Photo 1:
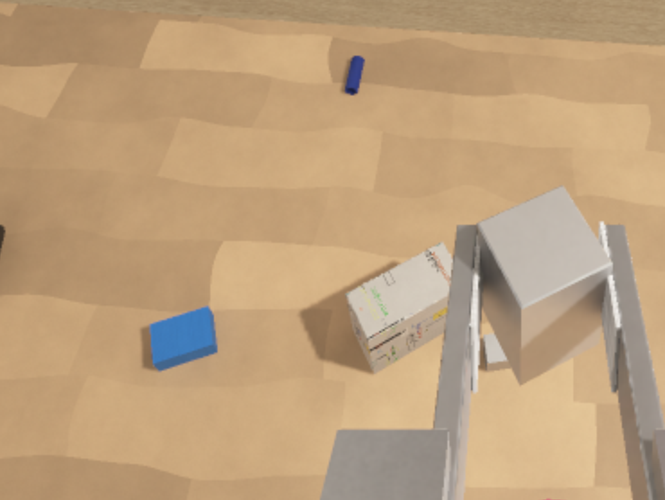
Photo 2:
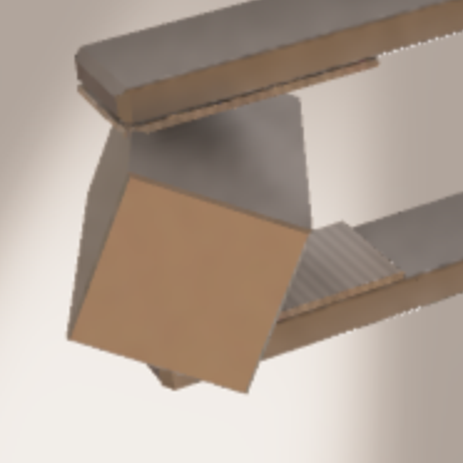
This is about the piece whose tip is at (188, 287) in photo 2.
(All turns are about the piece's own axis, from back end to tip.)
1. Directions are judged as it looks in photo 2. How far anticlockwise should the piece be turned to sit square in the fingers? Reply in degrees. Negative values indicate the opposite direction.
27
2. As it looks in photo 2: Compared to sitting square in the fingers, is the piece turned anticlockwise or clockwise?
Clockwise
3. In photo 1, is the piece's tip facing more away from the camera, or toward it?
Away
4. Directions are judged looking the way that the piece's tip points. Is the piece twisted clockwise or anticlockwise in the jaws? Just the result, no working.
Anticlockwise
